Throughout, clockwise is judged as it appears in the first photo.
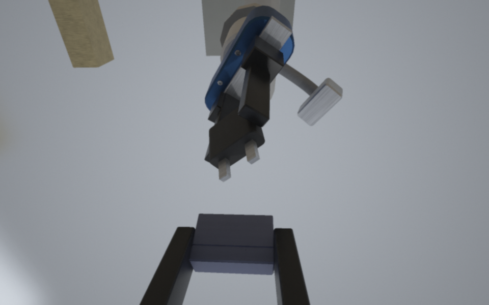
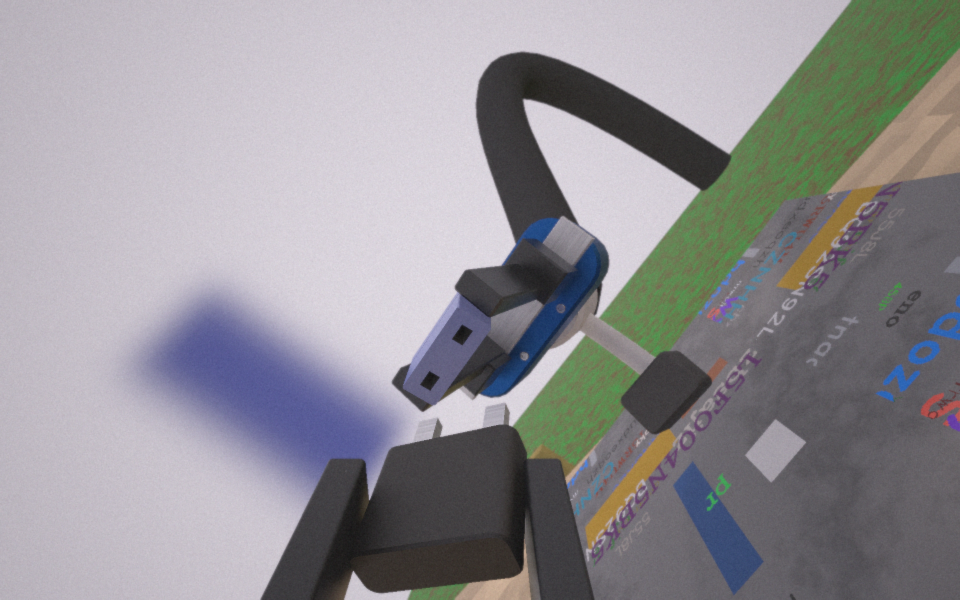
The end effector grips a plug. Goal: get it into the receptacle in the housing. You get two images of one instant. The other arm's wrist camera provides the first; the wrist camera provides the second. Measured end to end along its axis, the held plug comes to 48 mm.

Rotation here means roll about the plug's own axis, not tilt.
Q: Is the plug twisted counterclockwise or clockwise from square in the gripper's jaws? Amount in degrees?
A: clockwise, 20°
